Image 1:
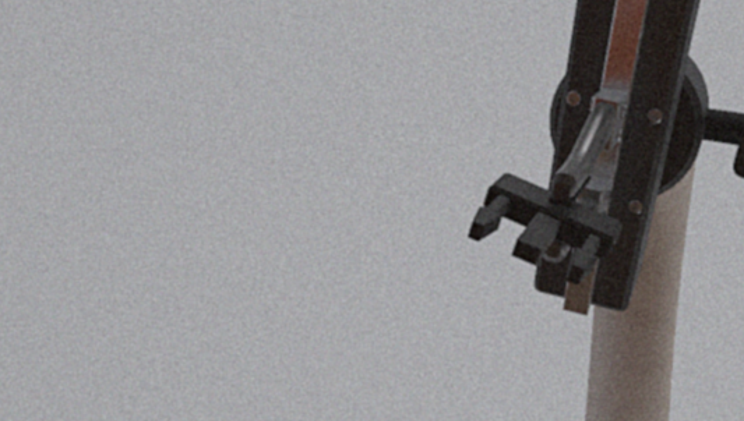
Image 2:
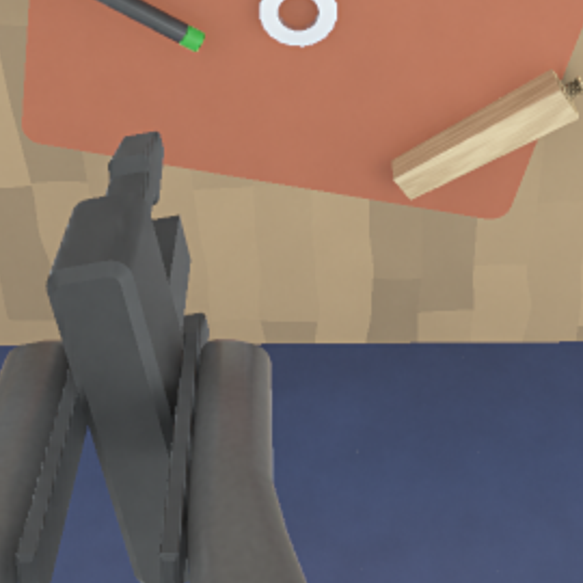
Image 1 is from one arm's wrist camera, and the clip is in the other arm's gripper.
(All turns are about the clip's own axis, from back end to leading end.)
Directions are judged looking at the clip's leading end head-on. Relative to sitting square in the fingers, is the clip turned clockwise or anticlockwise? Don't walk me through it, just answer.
Clockwise
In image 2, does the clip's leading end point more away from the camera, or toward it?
Away
